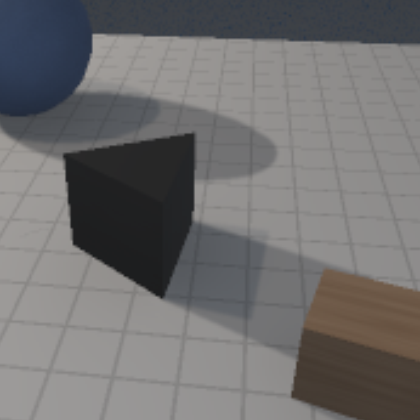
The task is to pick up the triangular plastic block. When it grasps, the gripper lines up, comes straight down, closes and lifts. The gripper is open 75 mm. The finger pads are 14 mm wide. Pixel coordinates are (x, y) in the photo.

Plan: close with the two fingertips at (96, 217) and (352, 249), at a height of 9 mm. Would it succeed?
No
